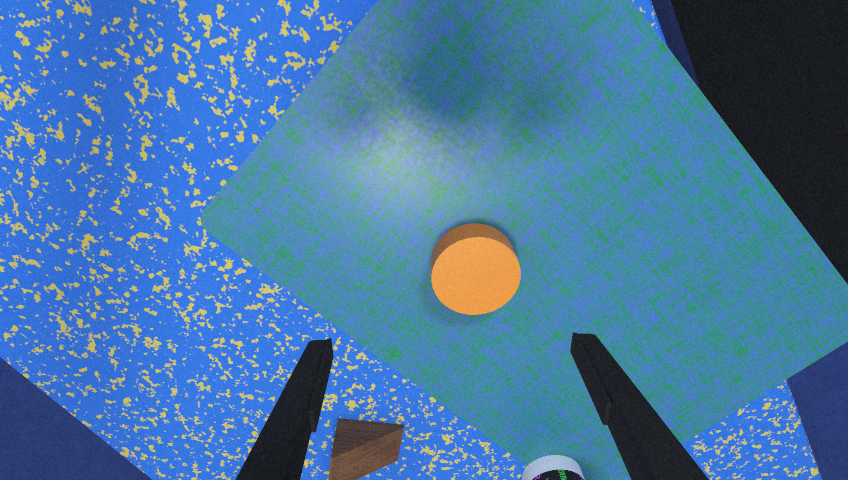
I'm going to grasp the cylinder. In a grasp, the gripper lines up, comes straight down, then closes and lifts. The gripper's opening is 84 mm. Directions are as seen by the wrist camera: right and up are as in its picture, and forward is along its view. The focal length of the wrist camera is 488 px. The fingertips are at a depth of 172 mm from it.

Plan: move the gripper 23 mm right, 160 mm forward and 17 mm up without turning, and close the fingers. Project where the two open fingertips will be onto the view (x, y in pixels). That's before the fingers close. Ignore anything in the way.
(410, 271) and (533, 268)

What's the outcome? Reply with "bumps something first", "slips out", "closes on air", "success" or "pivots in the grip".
success

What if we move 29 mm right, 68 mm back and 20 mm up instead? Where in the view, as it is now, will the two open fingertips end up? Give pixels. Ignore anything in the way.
(407, 324) and (800, 315)
